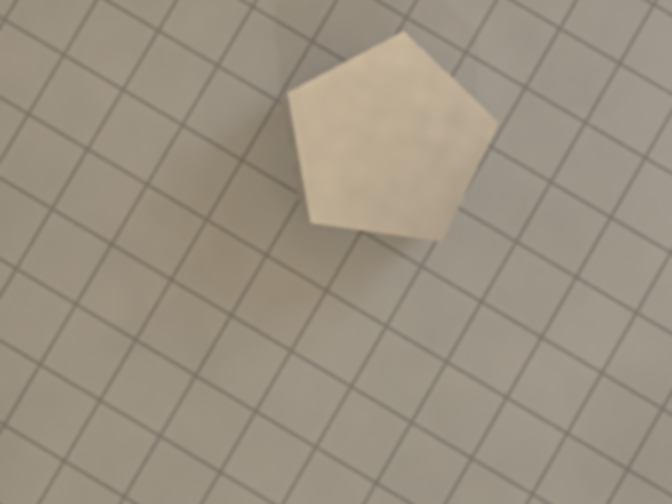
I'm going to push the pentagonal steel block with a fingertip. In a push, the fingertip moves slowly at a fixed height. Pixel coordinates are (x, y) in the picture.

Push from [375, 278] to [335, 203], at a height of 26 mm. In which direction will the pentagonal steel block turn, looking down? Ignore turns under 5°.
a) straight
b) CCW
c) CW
c
